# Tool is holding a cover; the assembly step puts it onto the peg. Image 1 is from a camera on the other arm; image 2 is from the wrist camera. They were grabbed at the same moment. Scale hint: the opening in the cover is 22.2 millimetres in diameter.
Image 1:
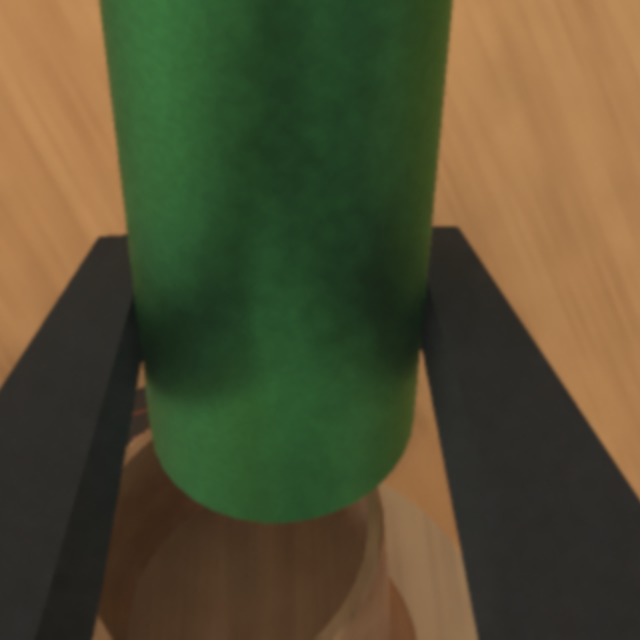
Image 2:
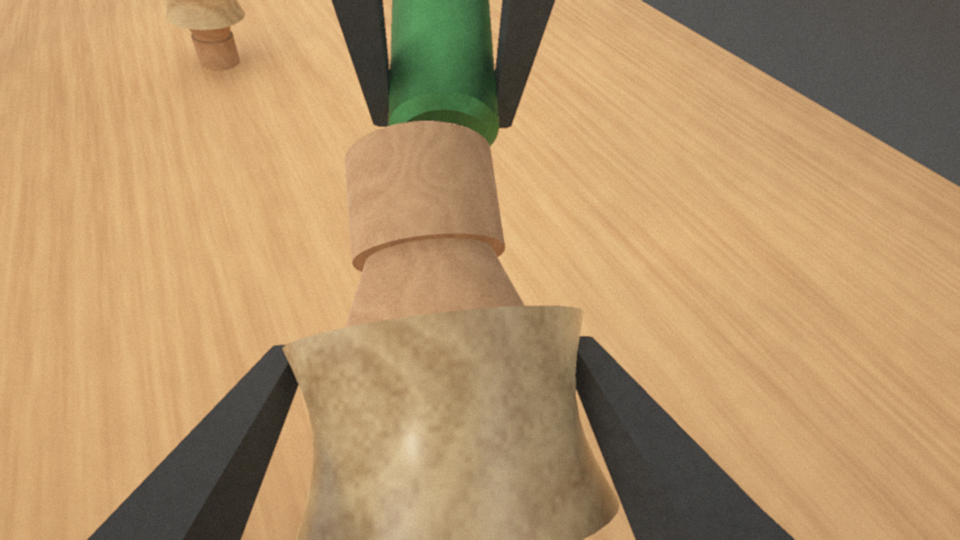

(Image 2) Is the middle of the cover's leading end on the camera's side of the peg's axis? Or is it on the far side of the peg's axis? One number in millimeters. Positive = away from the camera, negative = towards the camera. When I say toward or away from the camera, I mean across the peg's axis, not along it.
-4.0
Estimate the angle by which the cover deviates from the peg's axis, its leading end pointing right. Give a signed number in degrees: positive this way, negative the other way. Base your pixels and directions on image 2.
-6
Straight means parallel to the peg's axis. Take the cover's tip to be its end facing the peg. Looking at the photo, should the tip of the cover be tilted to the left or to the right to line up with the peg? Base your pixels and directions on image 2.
To the right.
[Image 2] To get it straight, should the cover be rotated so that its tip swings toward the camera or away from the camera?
Away from the camera
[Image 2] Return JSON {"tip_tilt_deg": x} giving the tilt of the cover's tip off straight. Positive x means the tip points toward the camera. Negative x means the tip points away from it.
{"tip_tilt_deg": 8}
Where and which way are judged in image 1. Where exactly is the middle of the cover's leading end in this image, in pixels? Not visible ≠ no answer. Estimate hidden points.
(229, 527)
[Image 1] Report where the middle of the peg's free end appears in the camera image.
(284, 423)
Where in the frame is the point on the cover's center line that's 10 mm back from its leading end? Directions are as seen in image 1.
(245, 583)
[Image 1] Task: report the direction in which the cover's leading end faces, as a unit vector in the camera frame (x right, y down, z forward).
[-0.02, -0.77, -0.64]
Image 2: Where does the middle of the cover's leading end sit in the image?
(419, 159)
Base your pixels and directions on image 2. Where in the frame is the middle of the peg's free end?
(444, 140)
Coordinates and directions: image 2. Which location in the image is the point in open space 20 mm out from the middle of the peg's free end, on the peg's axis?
(446, 237)
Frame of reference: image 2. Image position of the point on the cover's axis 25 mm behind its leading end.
(435, 302)
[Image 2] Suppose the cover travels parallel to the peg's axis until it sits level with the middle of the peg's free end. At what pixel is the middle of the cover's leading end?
(419, 125)
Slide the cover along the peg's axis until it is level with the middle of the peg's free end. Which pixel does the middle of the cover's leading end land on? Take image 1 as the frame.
(225, 469)
